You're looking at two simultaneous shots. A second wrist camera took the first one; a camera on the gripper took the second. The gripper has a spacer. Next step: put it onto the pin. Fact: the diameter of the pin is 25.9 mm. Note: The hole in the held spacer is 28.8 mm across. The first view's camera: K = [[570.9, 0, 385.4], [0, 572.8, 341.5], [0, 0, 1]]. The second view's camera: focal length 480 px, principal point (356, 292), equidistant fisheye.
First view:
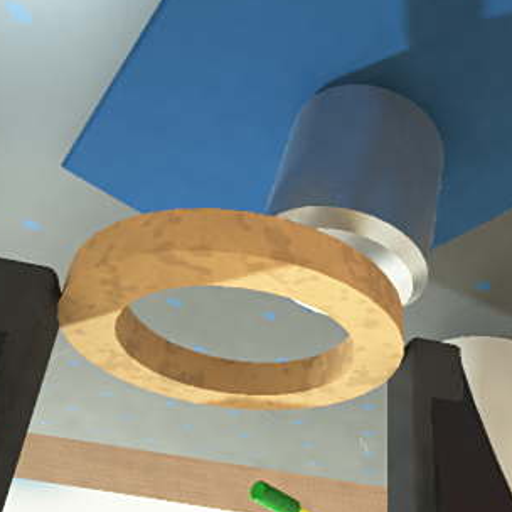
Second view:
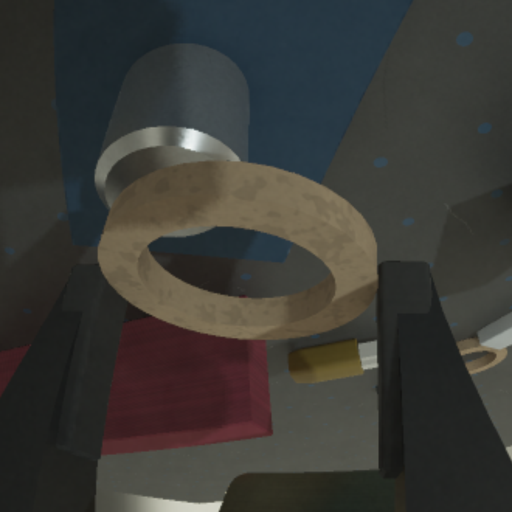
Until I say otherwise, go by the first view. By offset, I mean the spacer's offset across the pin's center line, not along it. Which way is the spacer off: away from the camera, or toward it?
toward
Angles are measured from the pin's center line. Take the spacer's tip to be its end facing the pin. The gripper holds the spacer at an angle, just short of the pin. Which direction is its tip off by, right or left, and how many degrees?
Left, 8 degrees
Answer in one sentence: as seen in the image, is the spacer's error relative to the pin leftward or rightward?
Its error is leftward.
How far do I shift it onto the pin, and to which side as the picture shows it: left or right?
11 mm to the right
